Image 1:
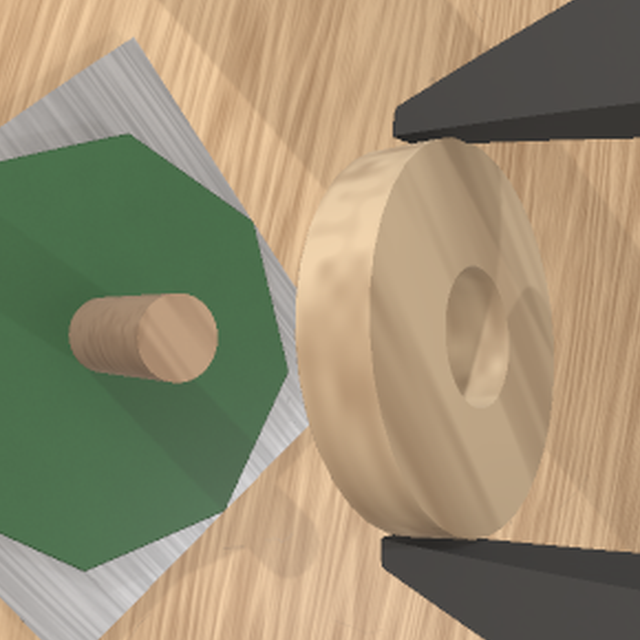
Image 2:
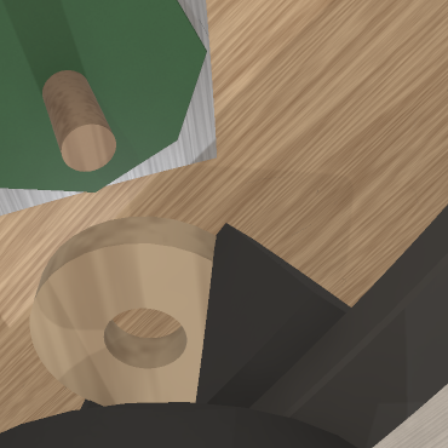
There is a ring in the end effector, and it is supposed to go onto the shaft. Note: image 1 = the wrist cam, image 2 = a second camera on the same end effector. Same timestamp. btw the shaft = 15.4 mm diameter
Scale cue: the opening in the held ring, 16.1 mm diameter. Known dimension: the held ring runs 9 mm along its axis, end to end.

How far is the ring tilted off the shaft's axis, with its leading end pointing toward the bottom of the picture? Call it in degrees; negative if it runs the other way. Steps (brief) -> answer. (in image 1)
Leading end at (411, 341)
10 mm back along its center line: (488, 336)
If it were straight, that would be at (470, 344)
The difference has a component of 8.3 px toward the top of the picture
At about 9.05 px/mm, that's 8.3 / 9.05 = 0.9 mm
Its tail end leans asin(0.9 / 10) = 5° that way, so its leading end points toward the bottom of the picture
Answer: 5
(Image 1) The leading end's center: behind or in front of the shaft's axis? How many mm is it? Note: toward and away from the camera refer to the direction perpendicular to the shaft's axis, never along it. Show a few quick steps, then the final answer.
Image 1: leading end at (411, 341), shaft at (178, 337)
Image 2: leading end at (148, 309), shaft at (88, 148)
Let g be the gap along the axis, d the offset away from image 1's camera, and s the offset downward in image 1
s ≈ -0.6 mm
In image 1 it looks 27.0 mm out along the axis: 0.43 g + 0.9 d = 27.0
In image 2 it looks 34.4 mm out along the axis: 0.56 g - 0.62 d - 0.55 s = 34.4
Solving: g = 61.5 mm, d = 0.6 mm
Answer: behind, 0.6 mm
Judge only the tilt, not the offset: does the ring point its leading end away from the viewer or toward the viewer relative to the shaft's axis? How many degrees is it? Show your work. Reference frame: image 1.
If it were straight, the ring would be seen about 40° from end-on
It's seen about 60° from end-on
Its tail end leans 60 - 40 = 20° away from the viewer, so its leading end points toward the viewer
Answer: toward, 20 deg
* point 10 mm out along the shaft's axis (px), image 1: (204, 338)
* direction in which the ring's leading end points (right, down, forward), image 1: [-0.84, 0.05, 0.54]
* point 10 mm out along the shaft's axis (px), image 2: (96, 168)
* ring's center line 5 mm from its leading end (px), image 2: (146, 326)
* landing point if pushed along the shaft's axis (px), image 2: (86, 149)
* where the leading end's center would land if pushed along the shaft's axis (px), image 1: (180, 334)
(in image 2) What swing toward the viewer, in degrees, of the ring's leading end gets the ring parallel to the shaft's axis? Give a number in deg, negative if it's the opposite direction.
11
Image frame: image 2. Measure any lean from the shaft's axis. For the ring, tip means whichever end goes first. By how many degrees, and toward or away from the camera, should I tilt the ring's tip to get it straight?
11 degrees, toward the camera.
